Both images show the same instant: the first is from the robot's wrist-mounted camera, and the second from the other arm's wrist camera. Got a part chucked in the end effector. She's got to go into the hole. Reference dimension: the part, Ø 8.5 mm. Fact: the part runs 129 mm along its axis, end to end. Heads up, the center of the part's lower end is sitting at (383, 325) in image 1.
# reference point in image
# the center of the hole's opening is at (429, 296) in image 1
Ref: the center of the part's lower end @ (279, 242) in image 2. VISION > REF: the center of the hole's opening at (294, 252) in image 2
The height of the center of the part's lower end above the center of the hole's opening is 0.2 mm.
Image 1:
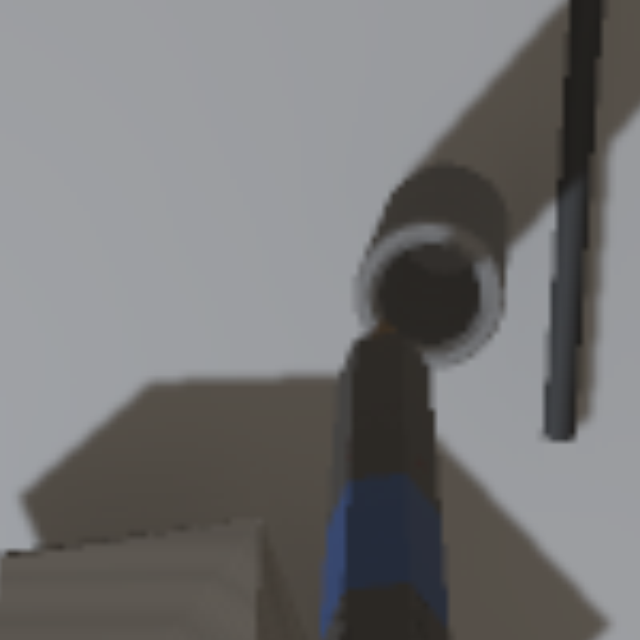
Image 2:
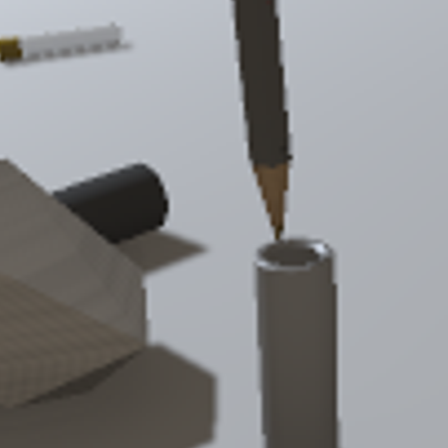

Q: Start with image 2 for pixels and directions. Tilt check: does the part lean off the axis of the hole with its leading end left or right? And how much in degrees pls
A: 4 deg right

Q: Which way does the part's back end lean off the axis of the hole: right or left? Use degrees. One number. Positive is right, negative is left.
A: -4

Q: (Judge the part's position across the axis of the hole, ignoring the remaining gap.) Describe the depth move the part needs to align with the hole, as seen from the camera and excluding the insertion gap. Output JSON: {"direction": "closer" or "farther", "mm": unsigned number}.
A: {"direction": "closer", "mm": 4.5}

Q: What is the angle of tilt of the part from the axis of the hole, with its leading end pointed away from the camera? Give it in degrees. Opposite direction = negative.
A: +3

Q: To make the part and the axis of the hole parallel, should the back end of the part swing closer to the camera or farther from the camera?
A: Farther

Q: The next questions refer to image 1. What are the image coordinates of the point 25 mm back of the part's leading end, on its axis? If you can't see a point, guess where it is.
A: (383, 399)

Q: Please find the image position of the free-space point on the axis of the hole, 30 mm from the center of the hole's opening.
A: (414, 360)

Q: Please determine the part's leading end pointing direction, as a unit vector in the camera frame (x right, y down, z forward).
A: [0.00, -0.28, 0.96]

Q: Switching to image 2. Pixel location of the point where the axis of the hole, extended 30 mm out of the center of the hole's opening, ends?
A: (290, 95)

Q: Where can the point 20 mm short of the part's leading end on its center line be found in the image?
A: (268, 143)

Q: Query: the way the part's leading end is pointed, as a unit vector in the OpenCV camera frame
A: [0.05, 0.85, 0.53]

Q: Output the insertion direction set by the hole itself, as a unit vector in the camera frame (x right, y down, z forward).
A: [-0.01, 0.88, 0.48]

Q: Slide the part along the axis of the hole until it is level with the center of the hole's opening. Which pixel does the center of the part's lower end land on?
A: (279, 243)

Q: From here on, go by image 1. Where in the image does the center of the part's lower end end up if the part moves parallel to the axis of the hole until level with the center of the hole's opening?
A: (384, 324)
